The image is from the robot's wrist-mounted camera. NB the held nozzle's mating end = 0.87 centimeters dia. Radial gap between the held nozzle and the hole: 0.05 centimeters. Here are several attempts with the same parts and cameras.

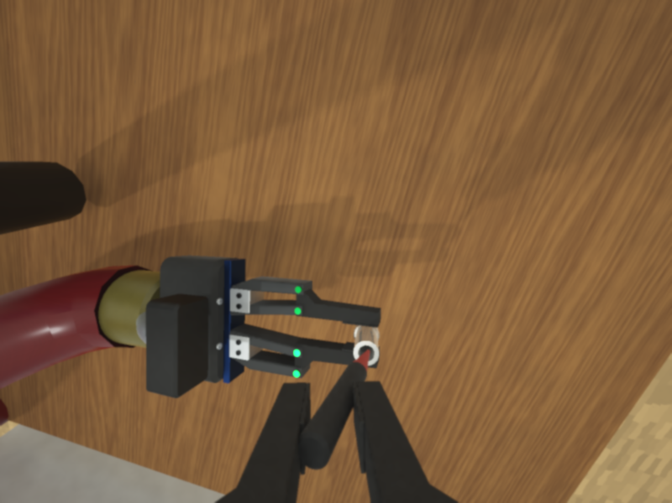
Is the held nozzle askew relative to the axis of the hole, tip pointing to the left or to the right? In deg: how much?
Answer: Right, 10°
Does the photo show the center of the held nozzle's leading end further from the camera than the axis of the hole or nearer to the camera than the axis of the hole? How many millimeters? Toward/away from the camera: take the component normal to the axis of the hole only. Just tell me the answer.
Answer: Nearer, 5 mm
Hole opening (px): [366, 353]
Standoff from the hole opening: 9 mm

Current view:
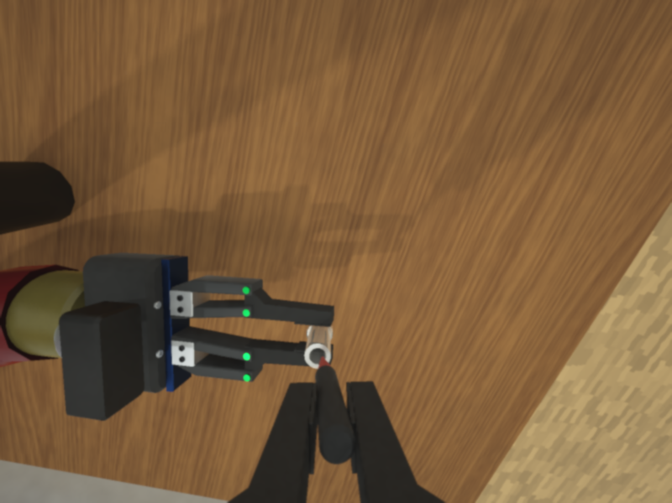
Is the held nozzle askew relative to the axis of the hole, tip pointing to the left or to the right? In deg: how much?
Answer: Left, 3°
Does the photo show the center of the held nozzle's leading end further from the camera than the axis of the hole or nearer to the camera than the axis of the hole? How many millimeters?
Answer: 0 mm
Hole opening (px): [317, 356]
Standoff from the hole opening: 2 mm

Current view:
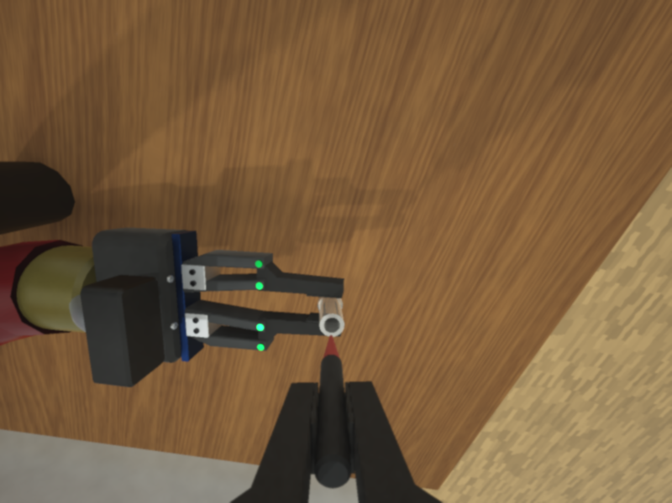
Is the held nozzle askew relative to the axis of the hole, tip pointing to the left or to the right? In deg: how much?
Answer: Right, 1°
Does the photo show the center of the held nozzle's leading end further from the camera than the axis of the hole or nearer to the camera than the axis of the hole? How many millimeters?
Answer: Further, 1 mm
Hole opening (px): [332, 325]
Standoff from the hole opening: 11 mm

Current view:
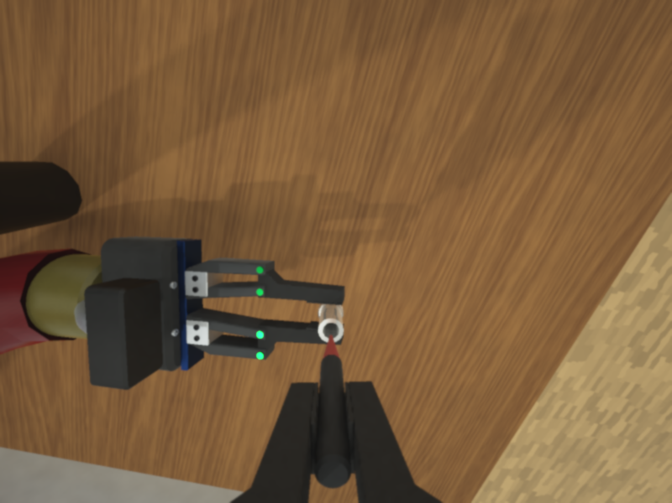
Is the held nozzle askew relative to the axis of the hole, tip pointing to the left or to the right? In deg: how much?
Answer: 0°
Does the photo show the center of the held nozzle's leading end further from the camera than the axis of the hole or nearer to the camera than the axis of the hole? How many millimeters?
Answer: 0 mm
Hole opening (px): [330, 330]
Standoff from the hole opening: 8 mm

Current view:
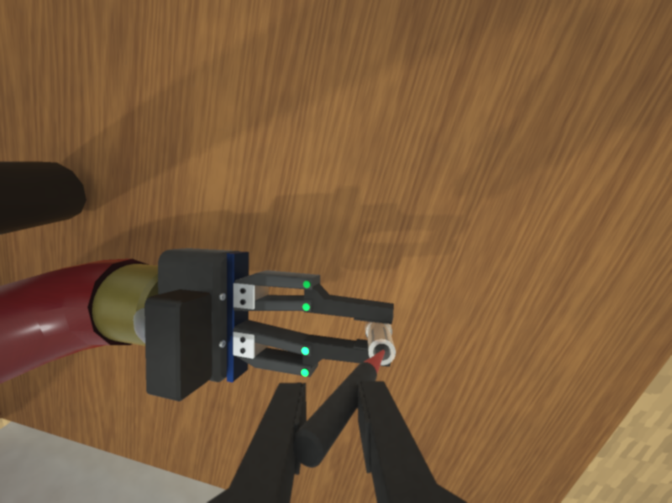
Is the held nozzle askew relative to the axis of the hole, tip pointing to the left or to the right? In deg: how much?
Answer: Right, 17°
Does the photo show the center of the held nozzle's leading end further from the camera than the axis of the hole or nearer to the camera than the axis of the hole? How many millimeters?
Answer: Nearer, 1 mm
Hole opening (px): [381, 352]
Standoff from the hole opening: 2 mm

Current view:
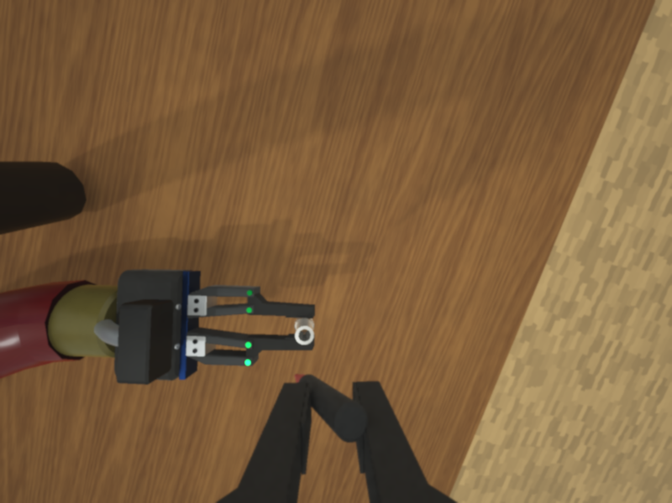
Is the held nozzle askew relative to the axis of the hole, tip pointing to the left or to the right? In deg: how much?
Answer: Left, 11°
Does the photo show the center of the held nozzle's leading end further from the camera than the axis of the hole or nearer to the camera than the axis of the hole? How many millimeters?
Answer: Further, 3 mm
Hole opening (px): [304, 335]
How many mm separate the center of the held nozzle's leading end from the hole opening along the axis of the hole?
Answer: Unclear from this far: roughly 53 to 77 mm. A closer look would settle it.

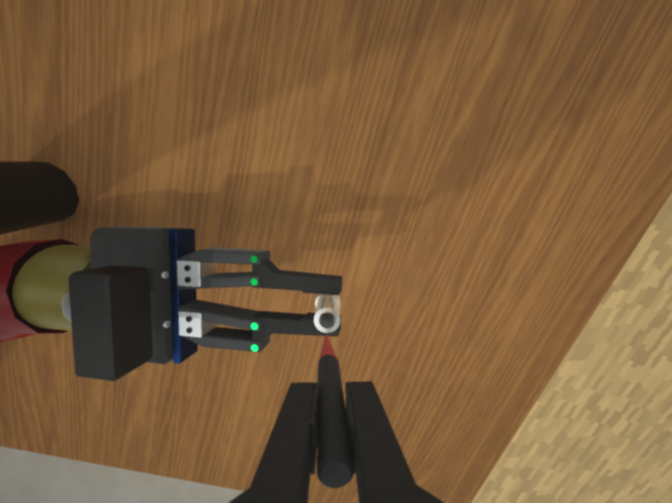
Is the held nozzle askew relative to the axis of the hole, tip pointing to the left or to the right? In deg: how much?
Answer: Left, 2°
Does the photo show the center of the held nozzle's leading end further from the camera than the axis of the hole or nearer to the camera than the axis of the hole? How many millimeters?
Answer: Further, 8 mm
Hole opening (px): [327, 320]
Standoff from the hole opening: 3 mm

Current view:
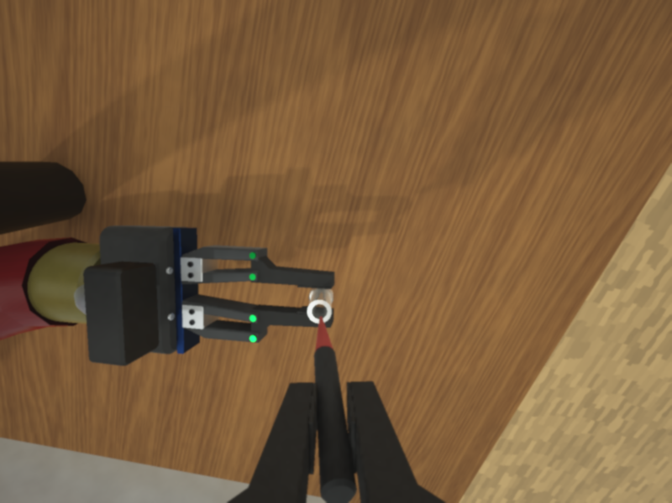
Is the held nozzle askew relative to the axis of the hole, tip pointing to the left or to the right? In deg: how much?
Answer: Left, 6°
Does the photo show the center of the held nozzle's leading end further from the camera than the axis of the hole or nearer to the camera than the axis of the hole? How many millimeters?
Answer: Nearer, 3 mm
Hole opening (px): [319, 311]
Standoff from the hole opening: 18 mm
